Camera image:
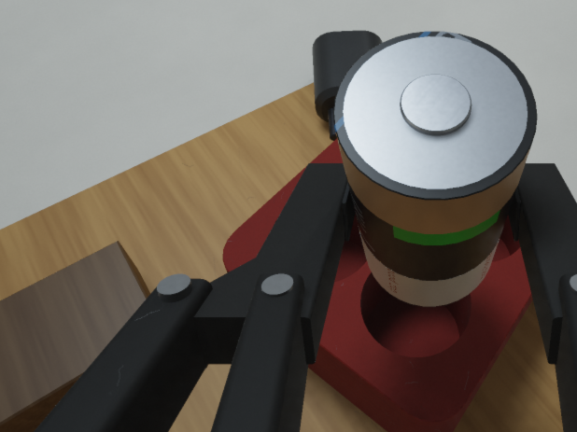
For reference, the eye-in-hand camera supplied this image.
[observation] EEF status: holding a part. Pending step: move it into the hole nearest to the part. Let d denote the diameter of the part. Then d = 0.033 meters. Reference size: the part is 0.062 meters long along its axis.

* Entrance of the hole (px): (416, 300)
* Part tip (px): (429, 241)
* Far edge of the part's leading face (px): (437, 184)
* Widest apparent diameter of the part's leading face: 129 px
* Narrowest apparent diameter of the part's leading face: 122 px
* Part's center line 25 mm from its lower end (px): (431, 200)
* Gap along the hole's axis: 34.3 mm
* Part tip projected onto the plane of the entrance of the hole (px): (420, 298)
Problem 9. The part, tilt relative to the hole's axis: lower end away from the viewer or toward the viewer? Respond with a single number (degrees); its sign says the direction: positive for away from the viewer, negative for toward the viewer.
9.4
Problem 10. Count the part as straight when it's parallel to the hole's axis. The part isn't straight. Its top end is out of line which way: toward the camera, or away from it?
toward
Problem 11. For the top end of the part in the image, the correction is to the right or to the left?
right
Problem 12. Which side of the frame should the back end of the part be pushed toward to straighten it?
Right
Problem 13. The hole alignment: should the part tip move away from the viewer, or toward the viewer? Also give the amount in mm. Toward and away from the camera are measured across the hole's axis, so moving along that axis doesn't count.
Toward, 1.0 mm
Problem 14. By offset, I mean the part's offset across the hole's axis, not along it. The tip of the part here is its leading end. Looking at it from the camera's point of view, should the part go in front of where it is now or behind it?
front
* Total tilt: 9.7°
